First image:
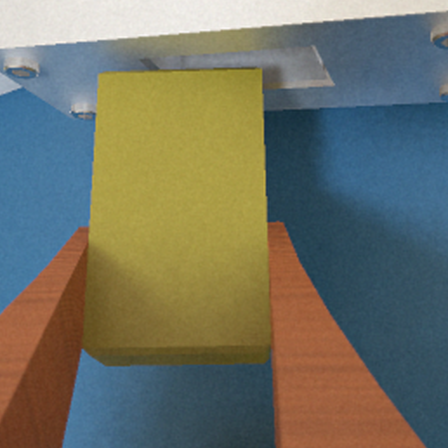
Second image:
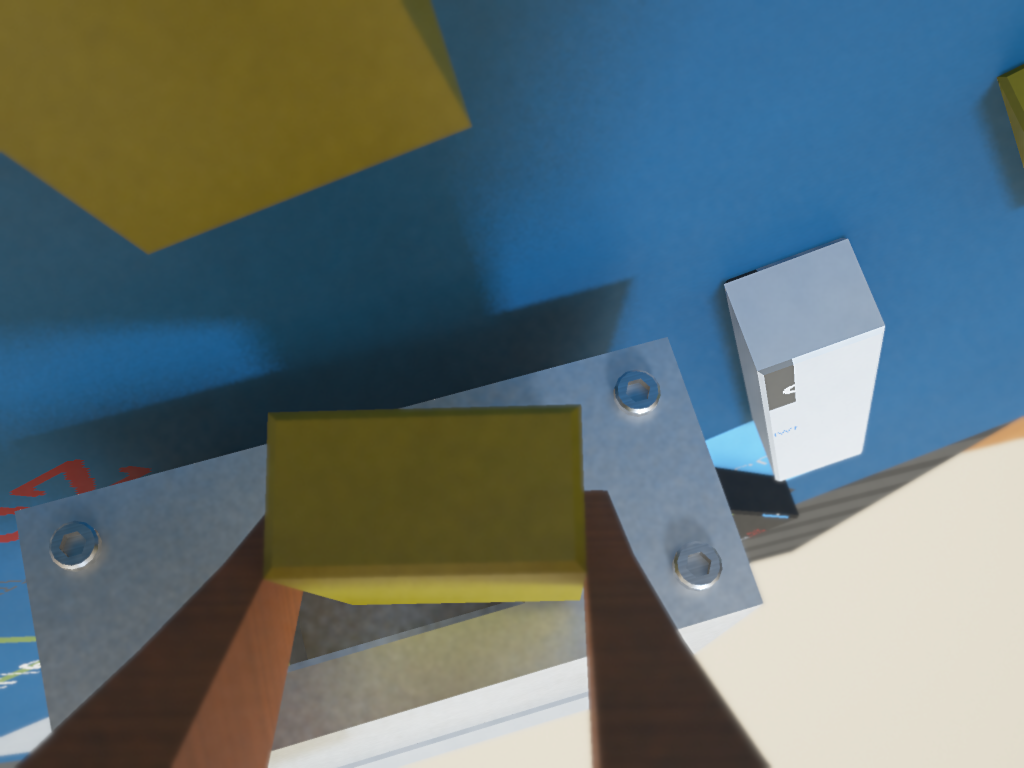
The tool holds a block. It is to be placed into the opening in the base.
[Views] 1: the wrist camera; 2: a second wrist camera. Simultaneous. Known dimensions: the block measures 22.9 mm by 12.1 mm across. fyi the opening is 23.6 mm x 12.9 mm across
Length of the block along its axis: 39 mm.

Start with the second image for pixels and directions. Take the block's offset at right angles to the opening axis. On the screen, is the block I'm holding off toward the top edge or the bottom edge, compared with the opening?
top
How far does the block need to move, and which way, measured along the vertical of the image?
2.5 mm toward the bottom
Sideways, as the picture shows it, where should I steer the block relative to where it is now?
Further left
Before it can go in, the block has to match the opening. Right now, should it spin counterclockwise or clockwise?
counterclockwise
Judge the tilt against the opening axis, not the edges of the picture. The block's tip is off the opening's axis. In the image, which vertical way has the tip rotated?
Up
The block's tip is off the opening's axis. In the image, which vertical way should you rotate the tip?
Down
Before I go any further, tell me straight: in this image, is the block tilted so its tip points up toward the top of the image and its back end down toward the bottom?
Yes
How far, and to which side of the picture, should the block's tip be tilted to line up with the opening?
4° to the left
